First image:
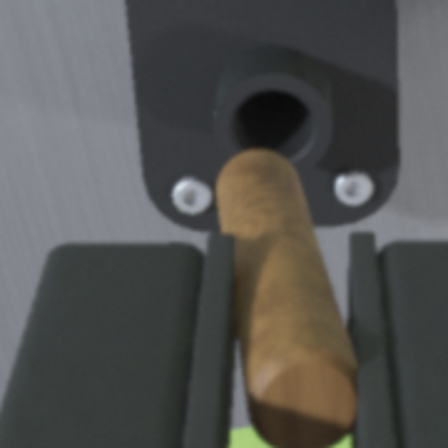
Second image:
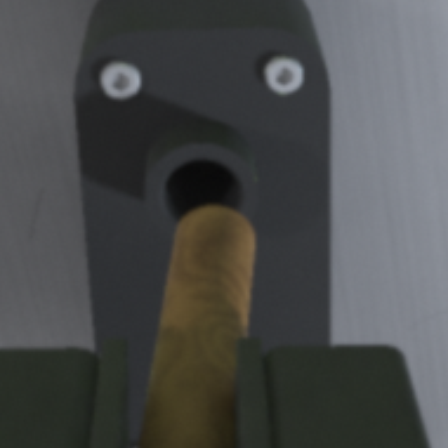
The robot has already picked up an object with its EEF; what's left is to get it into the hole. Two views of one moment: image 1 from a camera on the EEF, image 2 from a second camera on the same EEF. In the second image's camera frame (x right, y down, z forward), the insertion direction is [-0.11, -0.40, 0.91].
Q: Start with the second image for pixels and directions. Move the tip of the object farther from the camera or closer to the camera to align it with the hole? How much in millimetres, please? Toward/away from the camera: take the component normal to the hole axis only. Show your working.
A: The second image: tip at (216, 234), hole at (201, 195)
The first image: tip at (257, 186), hole at (273, 127)
Let g be the gap along the axis, d the offset away from the second image's camera, and s the offset to the right in the second image
s ≈ 1.4 mm
In the second image it looks 4.1 mm out along the axis: 0.41 g + 0.91 d - 0.01 s = 4.1
In the first image it looks 6.0 mm out along the axis: 0.44 g - 0.9 d + 0.07 s = 6.0
Solving: g = 11.8 mm, d = -0.8 mm
Answer: Farther, 0.8 mm
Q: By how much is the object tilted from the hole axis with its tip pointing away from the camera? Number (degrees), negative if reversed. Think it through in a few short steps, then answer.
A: If it were straight, the object would be seen about 26° from end-on
It's seen about 35° from end-on
Its back end leans 35 - 26 = 9° farther from the camera, so its tip points closer to the camera
Answer: -9
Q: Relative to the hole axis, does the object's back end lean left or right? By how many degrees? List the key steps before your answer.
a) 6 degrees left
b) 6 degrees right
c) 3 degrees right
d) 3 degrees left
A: Tip at (216, 234)
20 mm back along its center line: (198, 360)
If it were straight, that would be at (220, 330)
The difference has a component of 22.7 px left
At about 11.0 px/mm, that's 22.7 / 11.0 = 2.1 mm
Its back end leans asin(2.1 / 20) = 6° that way, so its tip points right
Answer: a
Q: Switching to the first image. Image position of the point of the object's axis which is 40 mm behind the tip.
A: (296, 358)
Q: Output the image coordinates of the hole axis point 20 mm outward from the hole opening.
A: (270, 219)
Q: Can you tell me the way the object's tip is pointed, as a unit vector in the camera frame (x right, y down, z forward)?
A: [-0.21, -0.24, 0.95]
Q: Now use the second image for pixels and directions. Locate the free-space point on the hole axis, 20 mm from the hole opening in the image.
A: (203, 278)
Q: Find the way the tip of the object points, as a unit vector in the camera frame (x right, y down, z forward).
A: [-0.01, -0.55, 0.84]
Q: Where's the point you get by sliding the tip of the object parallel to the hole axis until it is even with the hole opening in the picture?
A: (214, 189)
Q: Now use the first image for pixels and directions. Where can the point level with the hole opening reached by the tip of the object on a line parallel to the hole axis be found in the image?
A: (260, 134)
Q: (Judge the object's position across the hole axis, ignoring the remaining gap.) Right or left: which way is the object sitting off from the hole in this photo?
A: left
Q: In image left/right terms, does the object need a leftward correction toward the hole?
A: No
